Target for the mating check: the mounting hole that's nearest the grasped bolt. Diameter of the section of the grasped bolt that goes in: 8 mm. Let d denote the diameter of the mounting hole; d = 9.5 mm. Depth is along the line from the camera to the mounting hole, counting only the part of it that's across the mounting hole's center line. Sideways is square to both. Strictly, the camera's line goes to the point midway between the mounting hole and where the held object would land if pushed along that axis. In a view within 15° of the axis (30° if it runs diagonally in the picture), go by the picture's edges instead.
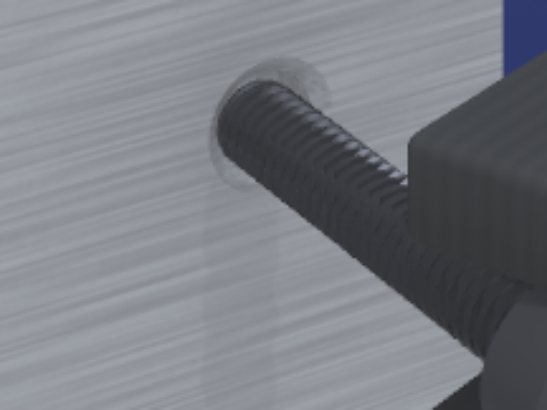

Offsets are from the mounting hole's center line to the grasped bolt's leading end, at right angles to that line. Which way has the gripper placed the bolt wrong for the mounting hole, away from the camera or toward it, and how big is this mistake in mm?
Toward the camera, 3 mm.
